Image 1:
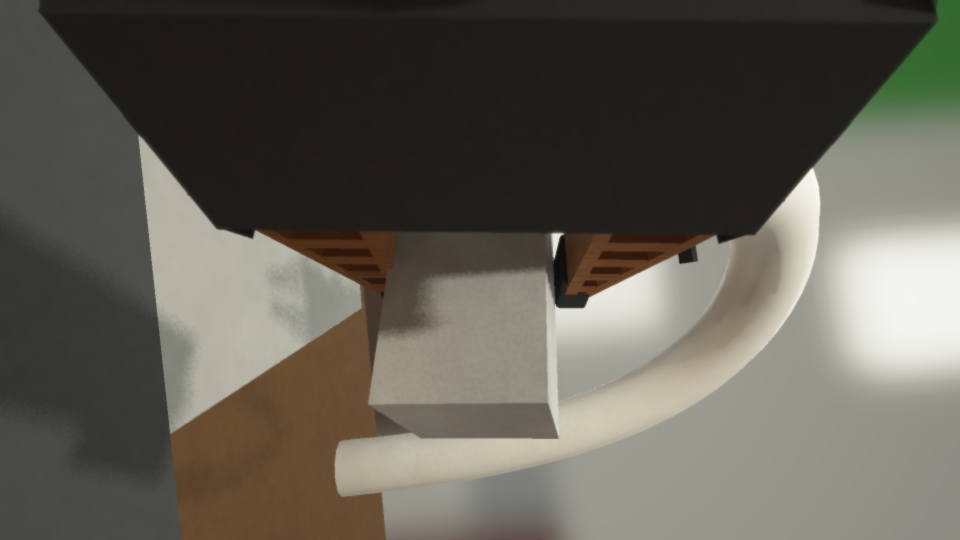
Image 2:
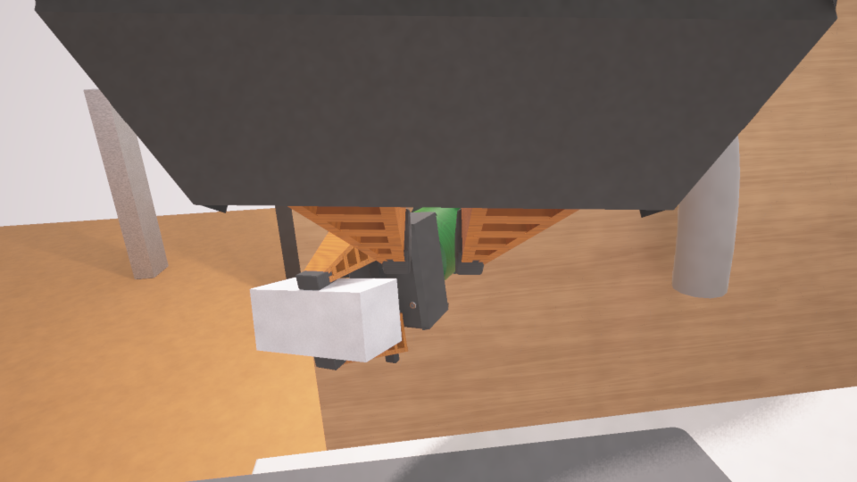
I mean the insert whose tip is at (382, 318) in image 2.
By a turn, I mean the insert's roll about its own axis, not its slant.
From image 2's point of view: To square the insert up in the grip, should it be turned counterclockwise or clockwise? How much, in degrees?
11 degrees counterclockwise
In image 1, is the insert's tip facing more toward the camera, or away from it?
away
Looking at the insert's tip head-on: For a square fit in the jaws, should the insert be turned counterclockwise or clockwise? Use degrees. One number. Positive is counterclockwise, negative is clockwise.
11
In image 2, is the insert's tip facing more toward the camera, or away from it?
toward
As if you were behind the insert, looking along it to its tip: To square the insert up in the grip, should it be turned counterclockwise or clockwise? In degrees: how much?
11 degrees clockwise
